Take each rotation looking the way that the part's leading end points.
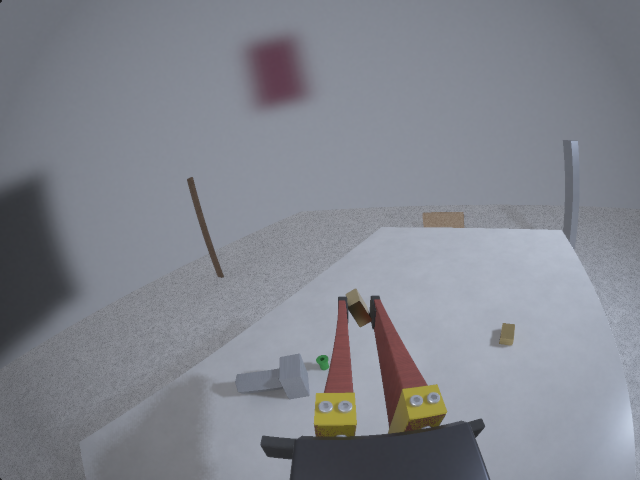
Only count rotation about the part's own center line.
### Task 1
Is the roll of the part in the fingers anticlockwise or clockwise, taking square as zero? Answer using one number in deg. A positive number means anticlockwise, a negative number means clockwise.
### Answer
30.4

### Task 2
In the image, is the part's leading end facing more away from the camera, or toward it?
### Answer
away

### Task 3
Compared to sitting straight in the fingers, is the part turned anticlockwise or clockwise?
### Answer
anticlockwise
